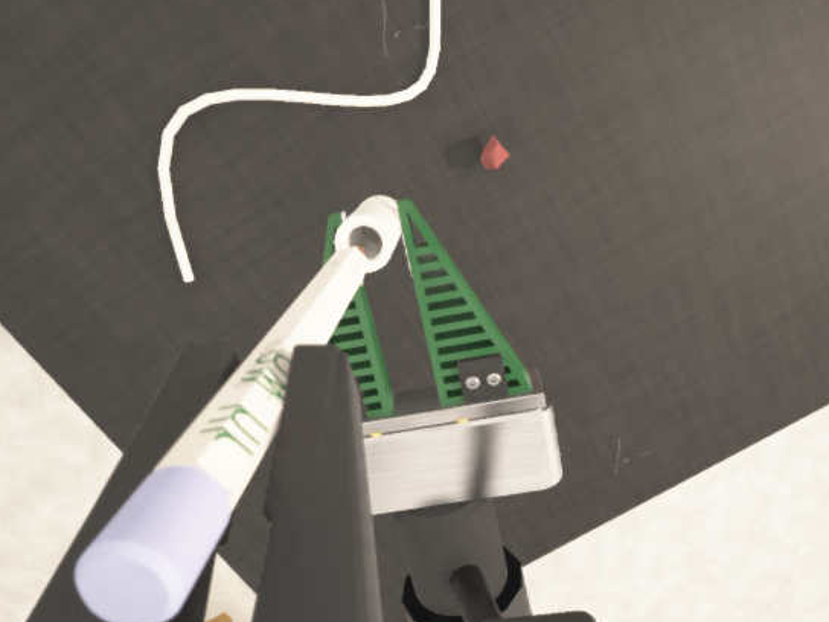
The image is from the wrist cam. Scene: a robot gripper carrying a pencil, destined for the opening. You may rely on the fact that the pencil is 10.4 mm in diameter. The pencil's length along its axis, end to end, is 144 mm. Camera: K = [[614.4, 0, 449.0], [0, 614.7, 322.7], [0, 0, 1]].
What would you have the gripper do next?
It's lined up and straight, so push it straight in.

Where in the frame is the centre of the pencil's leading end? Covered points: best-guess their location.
[362, 246]

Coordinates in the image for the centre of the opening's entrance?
[363, 244]

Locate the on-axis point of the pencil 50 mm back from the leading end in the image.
[329, 293]

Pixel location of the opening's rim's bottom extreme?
[364, 262]

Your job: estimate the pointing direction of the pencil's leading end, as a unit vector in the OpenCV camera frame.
[0.02, -0.34, 0.94]

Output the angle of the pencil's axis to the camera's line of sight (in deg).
15.9 deg

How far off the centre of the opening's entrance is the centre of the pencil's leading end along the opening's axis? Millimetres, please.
2 mm

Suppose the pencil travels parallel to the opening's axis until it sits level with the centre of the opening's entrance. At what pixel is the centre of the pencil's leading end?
[363, 244]
